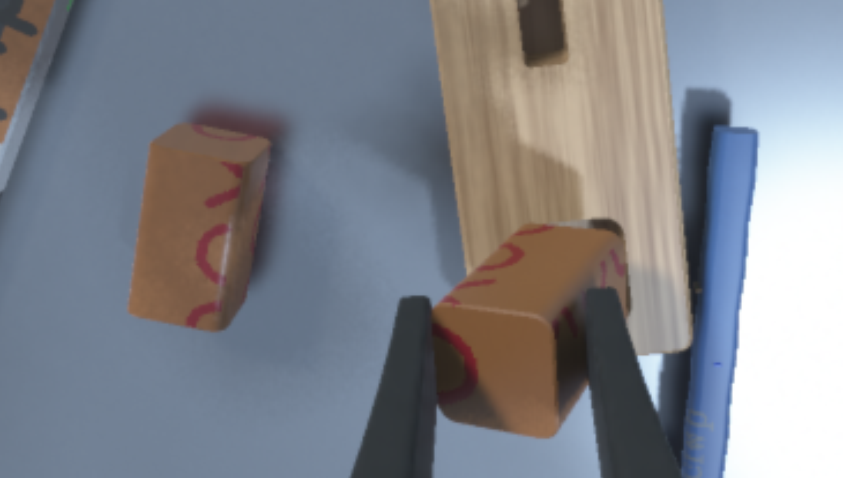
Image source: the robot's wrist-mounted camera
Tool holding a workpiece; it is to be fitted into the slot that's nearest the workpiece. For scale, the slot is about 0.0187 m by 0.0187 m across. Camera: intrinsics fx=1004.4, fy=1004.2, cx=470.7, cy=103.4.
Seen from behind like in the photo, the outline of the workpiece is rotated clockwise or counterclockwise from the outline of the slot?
clockwise
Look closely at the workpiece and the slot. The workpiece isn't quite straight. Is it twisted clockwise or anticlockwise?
clockwise
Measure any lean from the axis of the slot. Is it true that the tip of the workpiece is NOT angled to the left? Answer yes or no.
yes
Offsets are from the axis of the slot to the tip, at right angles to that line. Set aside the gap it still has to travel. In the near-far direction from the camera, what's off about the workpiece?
It's too near the camera.
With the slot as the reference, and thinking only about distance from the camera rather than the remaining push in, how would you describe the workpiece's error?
Closer to the camera than the target
